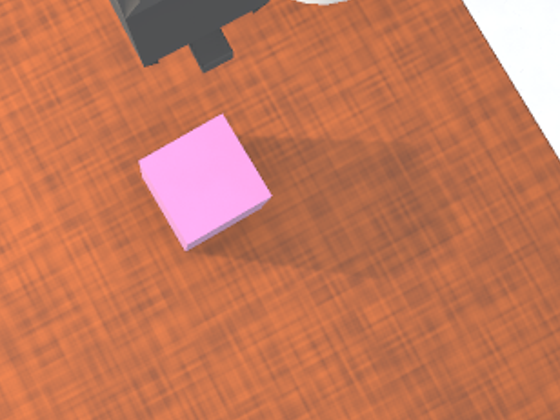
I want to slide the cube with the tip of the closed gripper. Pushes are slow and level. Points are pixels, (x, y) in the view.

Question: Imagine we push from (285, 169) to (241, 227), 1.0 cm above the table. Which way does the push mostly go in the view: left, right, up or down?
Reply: down

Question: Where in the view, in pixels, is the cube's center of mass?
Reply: (203, 185)

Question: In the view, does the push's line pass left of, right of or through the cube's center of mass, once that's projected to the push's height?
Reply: Right of it

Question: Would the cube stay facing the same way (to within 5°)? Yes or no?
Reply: No
